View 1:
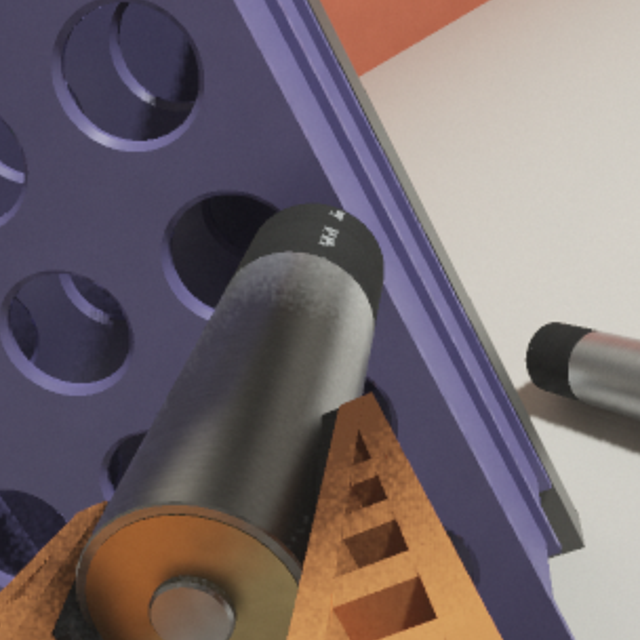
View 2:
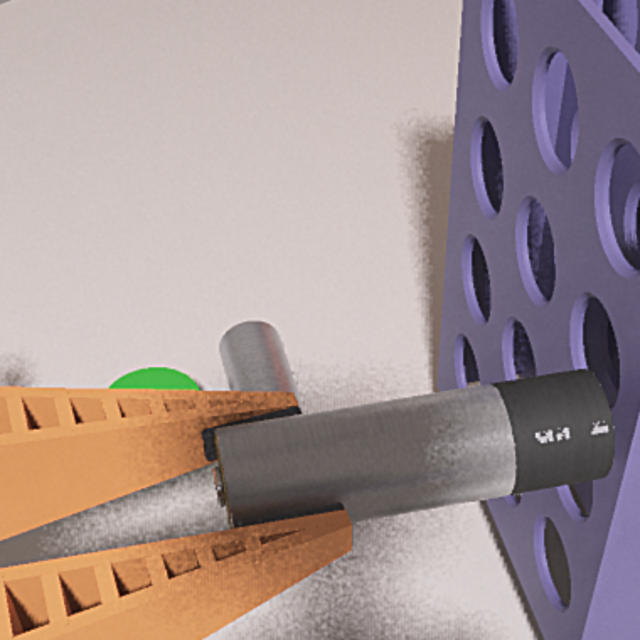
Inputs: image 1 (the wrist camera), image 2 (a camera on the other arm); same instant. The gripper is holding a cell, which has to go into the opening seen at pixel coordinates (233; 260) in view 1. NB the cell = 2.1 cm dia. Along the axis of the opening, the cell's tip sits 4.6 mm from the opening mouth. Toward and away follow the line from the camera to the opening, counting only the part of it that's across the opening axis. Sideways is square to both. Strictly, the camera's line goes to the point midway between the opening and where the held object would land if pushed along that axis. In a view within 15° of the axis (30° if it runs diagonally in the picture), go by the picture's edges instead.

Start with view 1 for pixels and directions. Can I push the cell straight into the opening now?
No. Shift the cell 12.3 mm left and 7.1 mm farther from the camera. Then slide it straight in.
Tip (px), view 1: (316, 266)
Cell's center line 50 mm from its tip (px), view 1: (246, 463)
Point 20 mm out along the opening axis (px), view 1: (202, 317)
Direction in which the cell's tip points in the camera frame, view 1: [0.14, -0.35, 0.93]
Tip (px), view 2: (593, 423)
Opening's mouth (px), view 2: (593, 353)
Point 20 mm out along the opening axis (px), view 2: (494, 370)
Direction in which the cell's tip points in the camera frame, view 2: [0.98, -0.16, 0.13]
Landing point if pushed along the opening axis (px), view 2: (616, 419)
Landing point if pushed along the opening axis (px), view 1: (320, 254)
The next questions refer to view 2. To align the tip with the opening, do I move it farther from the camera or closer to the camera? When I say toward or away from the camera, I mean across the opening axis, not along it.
Farther
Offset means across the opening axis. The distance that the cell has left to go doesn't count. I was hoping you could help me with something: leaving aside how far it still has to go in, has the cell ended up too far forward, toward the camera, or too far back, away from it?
forward
